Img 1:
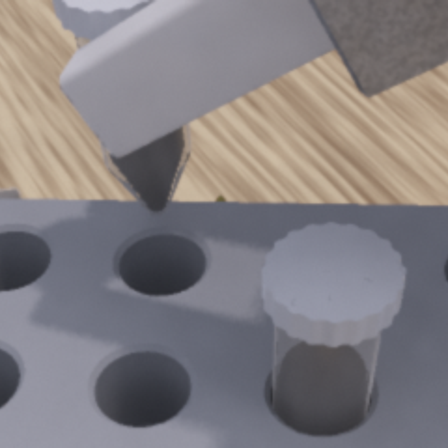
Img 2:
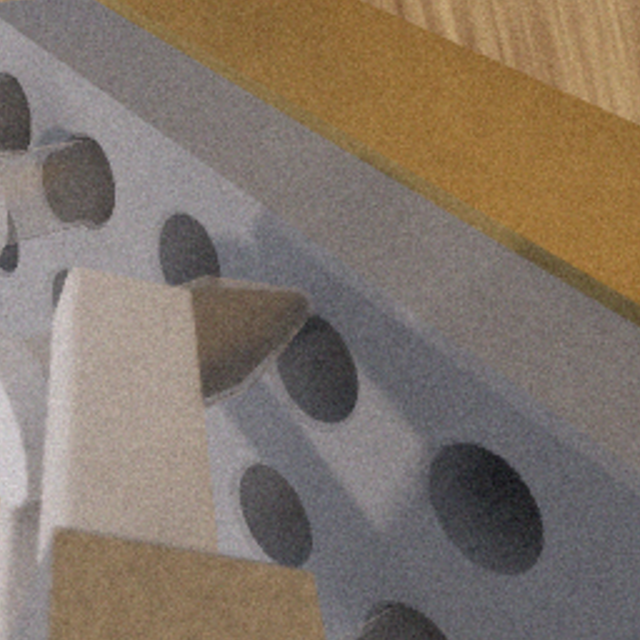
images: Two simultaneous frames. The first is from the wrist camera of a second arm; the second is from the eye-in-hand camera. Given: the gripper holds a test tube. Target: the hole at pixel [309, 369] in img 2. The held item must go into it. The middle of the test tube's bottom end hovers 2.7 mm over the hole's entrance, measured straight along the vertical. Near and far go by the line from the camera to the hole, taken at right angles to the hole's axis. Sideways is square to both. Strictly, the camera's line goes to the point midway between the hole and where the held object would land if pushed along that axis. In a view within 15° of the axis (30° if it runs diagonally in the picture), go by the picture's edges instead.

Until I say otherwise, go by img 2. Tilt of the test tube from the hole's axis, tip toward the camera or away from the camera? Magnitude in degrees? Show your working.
If it were straight, the test tube would be seen about 48° from end-on
It's seen about 54° from end-on
Its tail end leans 54 - 48 = 6° away from the camera, so its tip points toward the camera
Answer: 6 deg toward
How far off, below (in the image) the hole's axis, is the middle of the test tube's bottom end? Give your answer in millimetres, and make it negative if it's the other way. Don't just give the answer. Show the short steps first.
Tip at [304, 302], hole at [309, 369]
Gap along the axis ≈ 2.7 mm
Pushed straight in, it lands at [317, 297]
Its miss has a component of 64.5 px up in the image
Scale that way ≈ 6.84 px/mm
Offset = 64.5 / 6.84 = 9.4 mm
Answer: -9.4
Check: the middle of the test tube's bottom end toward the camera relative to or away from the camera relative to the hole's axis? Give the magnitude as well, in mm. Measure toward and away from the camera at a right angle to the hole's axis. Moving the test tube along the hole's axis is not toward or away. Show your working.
Img 2: tip at [304, 302], hole at [309, 369]
Img 1: tip at [157, 208], hole at [161, 260]
Let g be the gap along the axis, d the offset away from img 2's camera, and s the offset downward in img 2
s ≈ -9.4 mm
In img 2 it looks -3.2 mm out along the axis: 0.76 g + 0.65 d + 0.02 s = -3.2
In img 1 it looks 10.3 mm out along the axis: 0.73 g - 0.43 d - 0.54 s = 10.3
Solving: g = 2.6 mm, d = -7.7 mm
Answer: 7.7 mm toward
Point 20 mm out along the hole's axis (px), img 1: [153, 177]
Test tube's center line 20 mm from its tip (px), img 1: [143, 129]
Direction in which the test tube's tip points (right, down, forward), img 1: [0.13, 0.50, 0.86]
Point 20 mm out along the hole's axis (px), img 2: [209, 409]
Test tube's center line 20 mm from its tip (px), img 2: [194, 345]
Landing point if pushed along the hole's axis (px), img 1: [158, 218]
